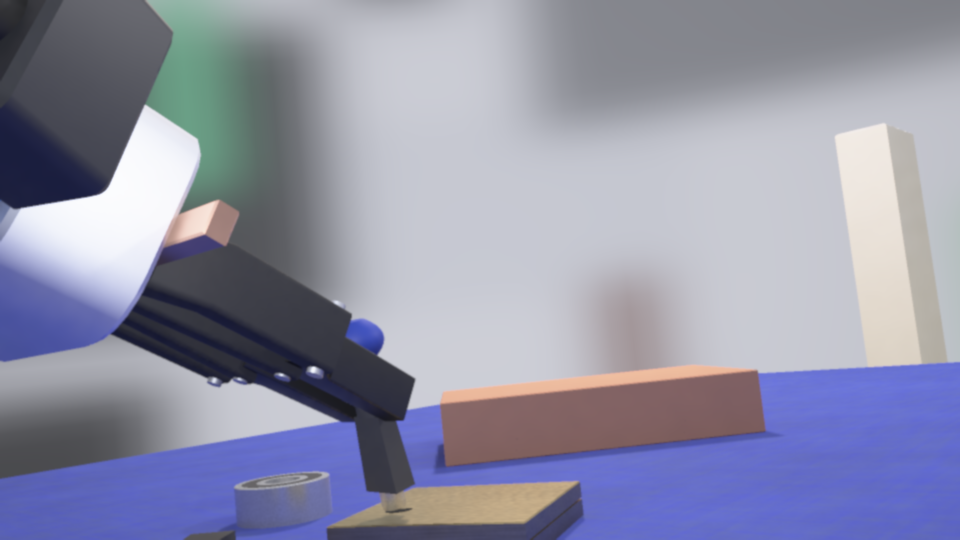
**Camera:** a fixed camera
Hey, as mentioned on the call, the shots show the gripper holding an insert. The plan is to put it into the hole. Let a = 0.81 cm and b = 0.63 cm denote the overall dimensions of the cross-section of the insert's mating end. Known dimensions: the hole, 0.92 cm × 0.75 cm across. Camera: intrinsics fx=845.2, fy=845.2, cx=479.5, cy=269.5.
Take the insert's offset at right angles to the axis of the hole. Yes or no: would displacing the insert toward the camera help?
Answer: No
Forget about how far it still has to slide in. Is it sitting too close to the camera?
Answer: Yes
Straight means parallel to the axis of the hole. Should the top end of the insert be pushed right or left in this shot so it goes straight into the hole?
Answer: Right.
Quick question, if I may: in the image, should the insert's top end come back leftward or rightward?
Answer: It should come back 8° rightward.
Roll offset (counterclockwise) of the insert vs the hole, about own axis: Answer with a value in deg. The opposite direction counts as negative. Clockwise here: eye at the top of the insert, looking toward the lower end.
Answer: -22
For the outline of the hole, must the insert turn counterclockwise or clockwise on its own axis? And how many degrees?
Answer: counterclockwise, 22°
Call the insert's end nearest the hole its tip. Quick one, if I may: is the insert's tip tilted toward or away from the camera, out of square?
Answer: Away
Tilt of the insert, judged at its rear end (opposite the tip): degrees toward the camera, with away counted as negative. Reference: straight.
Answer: 8°
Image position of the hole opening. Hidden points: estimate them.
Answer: (398, 510)
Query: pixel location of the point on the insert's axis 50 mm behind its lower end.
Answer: (360, 357)
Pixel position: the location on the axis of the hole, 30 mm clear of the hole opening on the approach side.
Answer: (390, 419)
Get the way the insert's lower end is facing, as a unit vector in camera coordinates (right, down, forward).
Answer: [0.22, 0.97, 0.07]
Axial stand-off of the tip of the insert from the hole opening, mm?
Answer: 3 mm
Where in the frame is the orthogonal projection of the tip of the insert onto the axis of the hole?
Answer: (397, 501)
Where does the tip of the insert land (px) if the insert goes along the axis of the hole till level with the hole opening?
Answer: (395, 514)
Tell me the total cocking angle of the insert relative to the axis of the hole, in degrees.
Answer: 11°
